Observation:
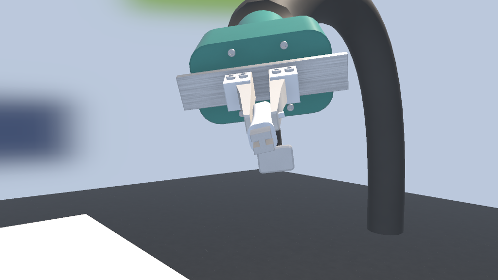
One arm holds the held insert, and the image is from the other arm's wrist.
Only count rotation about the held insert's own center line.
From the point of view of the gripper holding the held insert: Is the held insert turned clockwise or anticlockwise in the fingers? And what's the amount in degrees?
5.6 degrees clockwise
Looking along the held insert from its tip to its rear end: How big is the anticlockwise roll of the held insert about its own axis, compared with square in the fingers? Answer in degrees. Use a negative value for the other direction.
5.6
